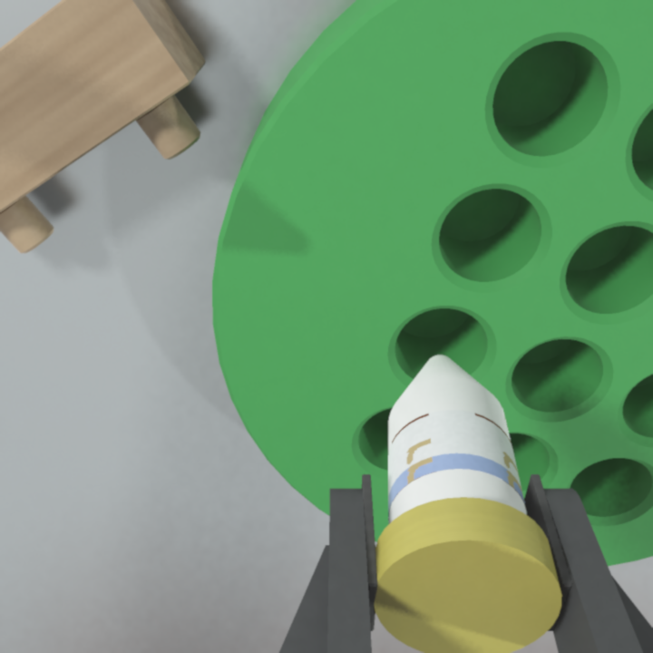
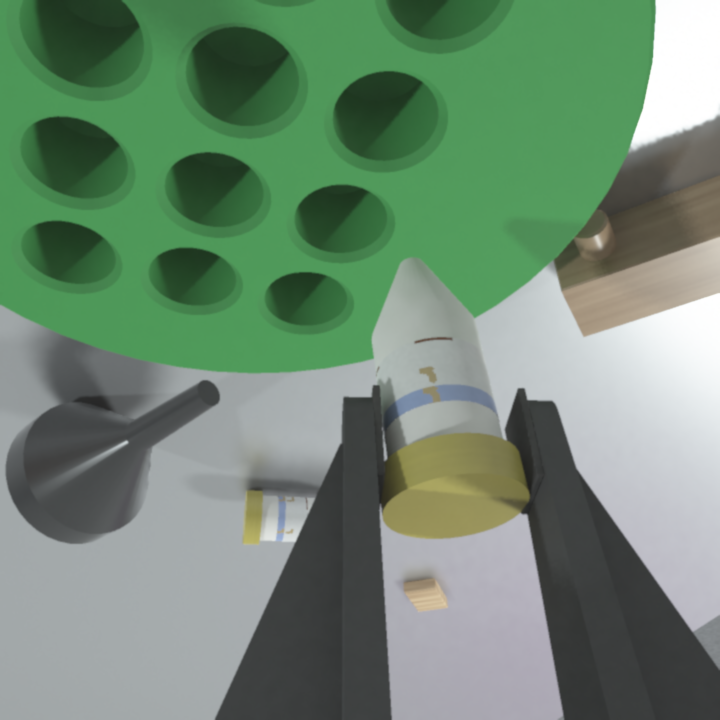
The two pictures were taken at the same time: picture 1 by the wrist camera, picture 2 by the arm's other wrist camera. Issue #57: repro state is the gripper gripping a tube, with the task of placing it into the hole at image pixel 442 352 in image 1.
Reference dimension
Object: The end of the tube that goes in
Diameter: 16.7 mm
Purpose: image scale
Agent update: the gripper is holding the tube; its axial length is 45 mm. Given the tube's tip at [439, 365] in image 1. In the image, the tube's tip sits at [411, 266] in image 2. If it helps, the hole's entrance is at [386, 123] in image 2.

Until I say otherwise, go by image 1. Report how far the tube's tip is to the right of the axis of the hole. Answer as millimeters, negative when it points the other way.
-0.9
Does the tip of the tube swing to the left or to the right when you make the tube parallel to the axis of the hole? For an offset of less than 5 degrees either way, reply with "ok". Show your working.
Tip at [439, 365]
30 mm back along its center line: [454, 501]
If it were straight, that would be at [468, 501]
The difference has a component of 13.0 px to the left
At about 7.98 px/mm, that's 13.0 / 7.98 = 1.6 mm
Its tail end leans asin(1.6 / 30) = 3° that way, so its tip points to the right
So: ok
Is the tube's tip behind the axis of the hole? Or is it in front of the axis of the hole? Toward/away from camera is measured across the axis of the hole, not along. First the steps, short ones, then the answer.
Image 1: tip at [439, 365], hole at [442, 352]
Image 2: tip at [411, 266], hole at [386, 123]
Let g be the gap along the axis, d the offset away from image 1's camera, and s the offset to the right in image 1
s ≈ -0.9 mm
In image 1 it looks 2.0 mm out along the axis: 0.57 g + 0.82 d = 2.0
In image 2 it looks 23.5 mm out along the axis: 0.6 g - 0.8 d + 0.07 s = 23.5
Solving: g = 22.1 mm, d = -12.9 mm
So: In front
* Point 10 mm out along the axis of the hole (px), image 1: [448, 382]
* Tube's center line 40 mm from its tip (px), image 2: [449, 476]
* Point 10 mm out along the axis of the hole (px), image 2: [389, 161]
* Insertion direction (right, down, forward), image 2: [-0.04, -0.81, 0.59]
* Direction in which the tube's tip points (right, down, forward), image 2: [-0.09, -0.80, 0.59]
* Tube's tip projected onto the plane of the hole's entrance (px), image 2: [402, 179]
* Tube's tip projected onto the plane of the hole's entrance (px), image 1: [425, 298]
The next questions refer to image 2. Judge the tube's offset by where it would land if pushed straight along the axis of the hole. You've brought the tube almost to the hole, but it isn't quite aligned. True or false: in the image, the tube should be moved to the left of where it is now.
True
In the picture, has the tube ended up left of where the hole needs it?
No
